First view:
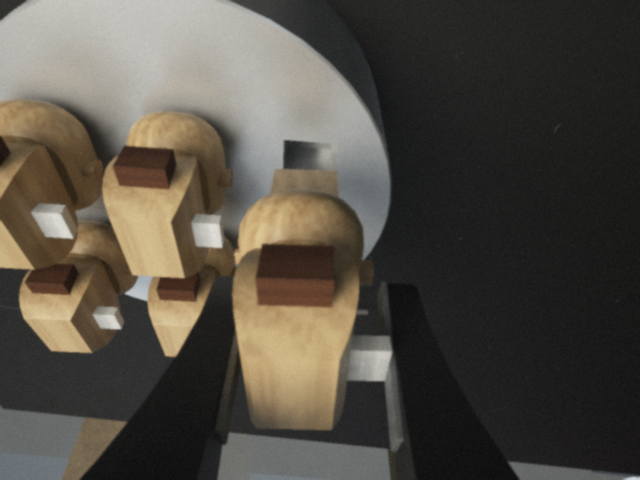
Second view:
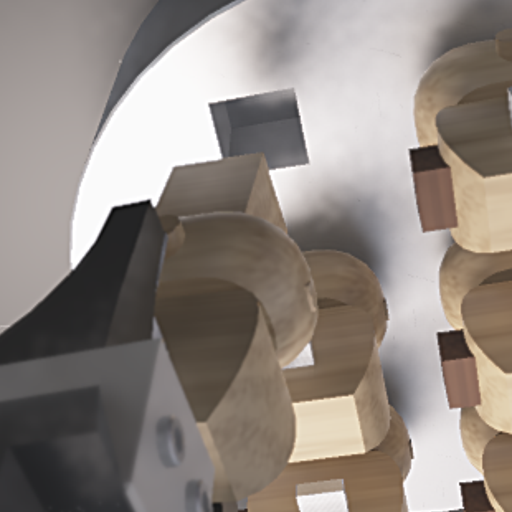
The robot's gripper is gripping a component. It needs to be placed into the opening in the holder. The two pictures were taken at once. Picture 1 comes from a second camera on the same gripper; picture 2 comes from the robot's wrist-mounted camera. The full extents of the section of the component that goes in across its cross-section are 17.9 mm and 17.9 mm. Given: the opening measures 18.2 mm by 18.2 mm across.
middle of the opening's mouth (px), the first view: (309, 164)
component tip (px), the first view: (305, 194)
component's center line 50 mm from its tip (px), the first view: (297, 326)
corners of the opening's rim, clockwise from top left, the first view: (283, 139), (338, 144), (332, 186), (282, 182)
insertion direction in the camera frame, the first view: [0.00, -0.74, 0.67]
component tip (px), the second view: (231, 196)
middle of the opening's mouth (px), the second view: (259, 133)
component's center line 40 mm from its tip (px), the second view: (184, 337)
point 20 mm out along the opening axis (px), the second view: (257, 182)
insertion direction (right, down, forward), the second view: [0.03, -0.48, 0.88]
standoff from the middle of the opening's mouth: 21.8 mm
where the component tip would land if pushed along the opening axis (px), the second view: (236, 141)
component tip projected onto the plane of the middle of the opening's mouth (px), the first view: (307, 151)

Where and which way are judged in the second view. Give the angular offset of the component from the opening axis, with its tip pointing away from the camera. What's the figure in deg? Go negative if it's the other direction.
-3

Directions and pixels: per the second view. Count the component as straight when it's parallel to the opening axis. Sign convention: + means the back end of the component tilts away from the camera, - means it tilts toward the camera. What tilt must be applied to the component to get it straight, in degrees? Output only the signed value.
-3

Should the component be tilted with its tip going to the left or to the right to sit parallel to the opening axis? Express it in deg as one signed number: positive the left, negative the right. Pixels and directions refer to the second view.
8

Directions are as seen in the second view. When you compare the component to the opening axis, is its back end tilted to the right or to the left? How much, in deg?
left, 8°

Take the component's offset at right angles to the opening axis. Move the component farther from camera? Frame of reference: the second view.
No

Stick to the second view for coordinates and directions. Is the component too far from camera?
Yes

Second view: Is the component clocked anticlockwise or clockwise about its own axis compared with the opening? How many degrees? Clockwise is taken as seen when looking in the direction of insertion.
anticlockwise, 3°

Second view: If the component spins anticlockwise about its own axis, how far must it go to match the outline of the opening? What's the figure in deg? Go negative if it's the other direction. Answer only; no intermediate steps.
-3
